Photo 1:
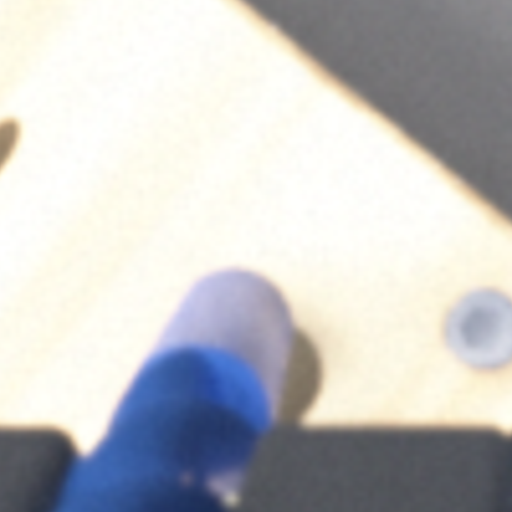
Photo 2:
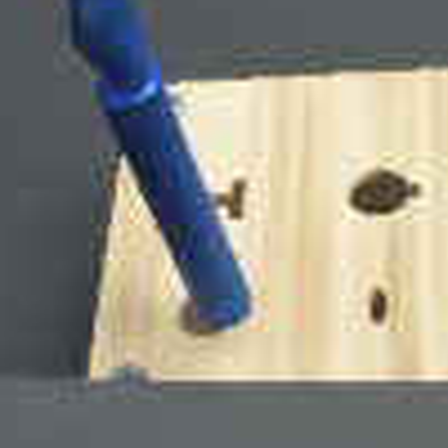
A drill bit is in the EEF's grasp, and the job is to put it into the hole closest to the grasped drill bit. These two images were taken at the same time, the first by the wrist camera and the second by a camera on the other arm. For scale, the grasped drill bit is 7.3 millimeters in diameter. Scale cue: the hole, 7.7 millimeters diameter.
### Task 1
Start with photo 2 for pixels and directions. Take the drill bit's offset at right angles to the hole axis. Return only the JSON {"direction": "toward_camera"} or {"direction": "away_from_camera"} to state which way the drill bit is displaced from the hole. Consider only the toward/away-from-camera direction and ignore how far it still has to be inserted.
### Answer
{"direction": "toward_camera"}
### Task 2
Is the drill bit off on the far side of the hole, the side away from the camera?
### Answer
No
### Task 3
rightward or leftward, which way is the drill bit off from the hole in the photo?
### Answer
rightward
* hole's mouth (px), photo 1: (263, 374)
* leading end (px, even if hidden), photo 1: (235, 321)
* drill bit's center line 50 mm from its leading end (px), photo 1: (181, 454)
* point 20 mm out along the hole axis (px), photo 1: (215, 398)
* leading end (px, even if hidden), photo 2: (227, 309)
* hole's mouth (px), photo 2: (206, 313)
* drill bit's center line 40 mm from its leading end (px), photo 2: (127, 83)
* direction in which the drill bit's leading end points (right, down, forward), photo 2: [0.17, 0.66, 0.73]
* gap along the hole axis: 2.9 mm
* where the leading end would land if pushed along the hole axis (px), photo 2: (231, 323)
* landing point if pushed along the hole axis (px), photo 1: (241, 319)
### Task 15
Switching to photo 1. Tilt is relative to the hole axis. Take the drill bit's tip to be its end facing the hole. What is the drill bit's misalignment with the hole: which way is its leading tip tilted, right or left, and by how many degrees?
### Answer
Left, 5 degrees
